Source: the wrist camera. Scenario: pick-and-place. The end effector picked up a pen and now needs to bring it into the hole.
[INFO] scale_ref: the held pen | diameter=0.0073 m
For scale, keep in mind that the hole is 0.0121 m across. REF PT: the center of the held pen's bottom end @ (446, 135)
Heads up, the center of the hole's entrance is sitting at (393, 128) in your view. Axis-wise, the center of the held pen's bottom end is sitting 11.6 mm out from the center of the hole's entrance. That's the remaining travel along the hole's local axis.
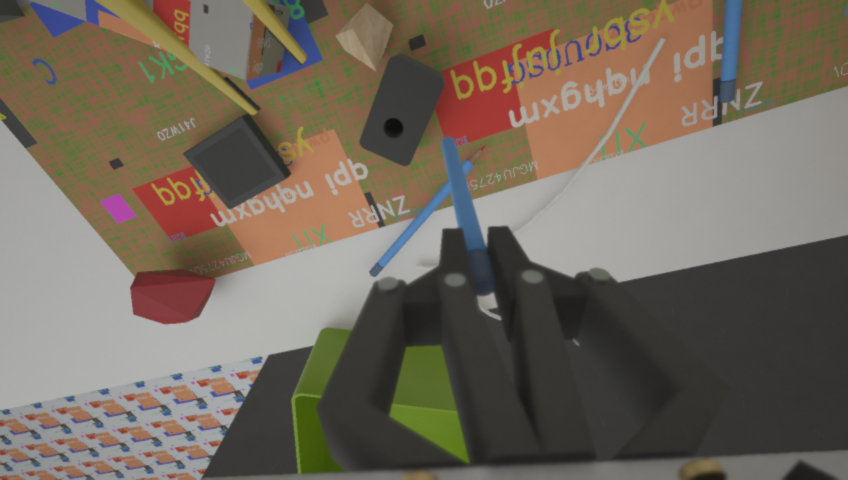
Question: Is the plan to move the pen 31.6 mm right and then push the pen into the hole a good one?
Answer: No. That move goes the wrong way. Tilt the pen's back end 4 degrees left and 3 degrees up in the image, pivoting on its leading end. Shift the pen 31.6 mm left. Then guide it straight in.
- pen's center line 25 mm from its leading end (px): (449, 150)
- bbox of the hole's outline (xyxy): [383, 117, 403, 138]
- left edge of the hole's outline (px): (383, 128)
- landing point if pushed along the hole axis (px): (446, 130)
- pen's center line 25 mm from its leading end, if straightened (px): (446, 147)
